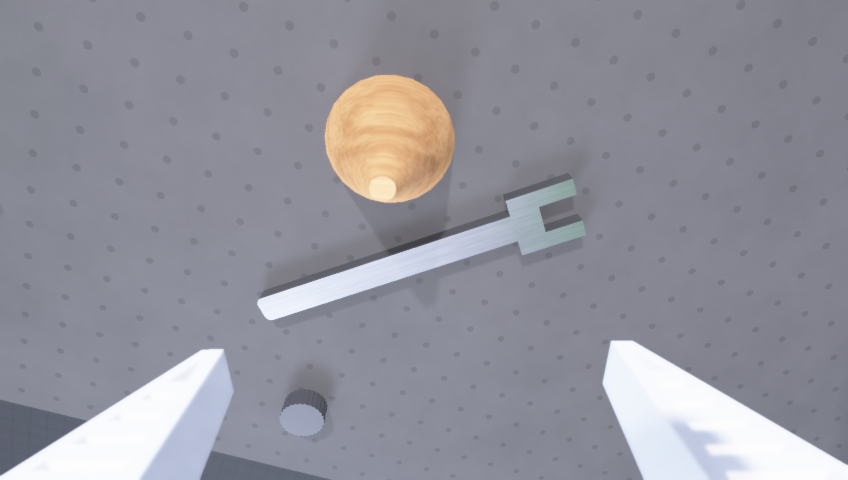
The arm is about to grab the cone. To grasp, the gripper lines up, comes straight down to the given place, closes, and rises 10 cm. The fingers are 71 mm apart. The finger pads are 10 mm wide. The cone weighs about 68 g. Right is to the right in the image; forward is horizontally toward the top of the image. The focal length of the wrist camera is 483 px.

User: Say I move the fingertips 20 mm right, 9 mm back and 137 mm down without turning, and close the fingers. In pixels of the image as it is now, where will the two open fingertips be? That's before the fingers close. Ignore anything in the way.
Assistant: (381, 177) and (539, 174)

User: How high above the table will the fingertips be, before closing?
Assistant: 53 mm

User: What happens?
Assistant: A finger hits the cone on the way in.

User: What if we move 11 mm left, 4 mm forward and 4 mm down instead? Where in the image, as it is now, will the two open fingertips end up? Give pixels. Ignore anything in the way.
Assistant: (174, 343) and (548, 335)

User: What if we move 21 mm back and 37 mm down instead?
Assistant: (288, 338) and (546, 332)

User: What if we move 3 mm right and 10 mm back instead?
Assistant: (252, 410) and (612, 401)
